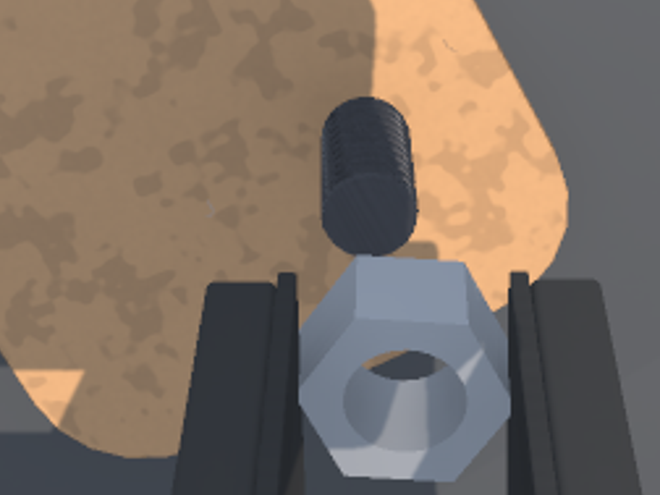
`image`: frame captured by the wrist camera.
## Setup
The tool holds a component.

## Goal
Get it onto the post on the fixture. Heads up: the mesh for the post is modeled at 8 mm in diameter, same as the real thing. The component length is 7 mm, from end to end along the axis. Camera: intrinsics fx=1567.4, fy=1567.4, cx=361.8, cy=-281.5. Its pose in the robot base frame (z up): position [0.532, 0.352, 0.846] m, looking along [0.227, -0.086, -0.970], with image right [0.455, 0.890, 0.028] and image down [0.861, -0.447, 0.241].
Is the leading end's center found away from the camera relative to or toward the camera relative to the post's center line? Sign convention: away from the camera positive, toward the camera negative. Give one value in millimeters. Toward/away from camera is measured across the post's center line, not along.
-0.5
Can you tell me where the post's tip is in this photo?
(369, 217)
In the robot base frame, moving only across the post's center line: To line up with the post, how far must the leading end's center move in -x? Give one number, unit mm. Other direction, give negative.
+0.3
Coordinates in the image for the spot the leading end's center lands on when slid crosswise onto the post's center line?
(377, 340)
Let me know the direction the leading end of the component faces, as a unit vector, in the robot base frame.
[-0.04, 0.07, -1.00]
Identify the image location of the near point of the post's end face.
(366, 174)
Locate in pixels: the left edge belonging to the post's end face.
(322, 220)
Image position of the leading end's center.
(404, 332)
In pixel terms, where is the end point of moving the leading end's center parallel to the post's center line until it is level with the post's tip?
(393, 209)
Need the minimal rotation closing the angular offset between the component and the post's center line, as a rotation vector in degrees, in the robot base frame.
[-4, -2, 0]
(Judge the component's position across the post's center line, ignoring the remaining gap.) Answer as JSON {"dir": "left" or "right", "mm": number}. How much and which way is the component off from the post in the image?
{"dir": "right", "mm": 1.9}
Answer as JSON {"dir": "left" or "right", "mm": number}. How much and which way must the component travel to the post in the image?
{"dir": "left", "mm": 1.9}
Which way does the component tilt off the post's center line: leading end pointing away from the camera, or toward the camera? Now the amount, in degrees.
toward, 4 degrees
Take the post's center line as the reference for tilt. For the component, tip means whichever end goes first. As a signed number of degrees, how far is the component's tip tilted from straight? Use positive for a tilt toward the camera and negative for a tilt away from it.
+4°
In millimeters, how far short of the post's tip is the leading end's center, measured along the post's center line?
15.9 mm
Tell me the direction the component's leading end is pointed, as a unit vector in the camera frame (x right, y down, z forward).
[0.02, -0.31, 0.95]
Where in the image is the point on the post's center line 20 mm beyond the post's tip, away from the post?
(379, 378)
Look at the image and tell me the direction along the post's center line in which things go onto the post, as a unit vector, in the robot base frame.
[0.00, 0.00, -1.00]
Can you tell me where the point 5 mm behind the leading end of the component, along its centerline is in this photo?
(404, 382)
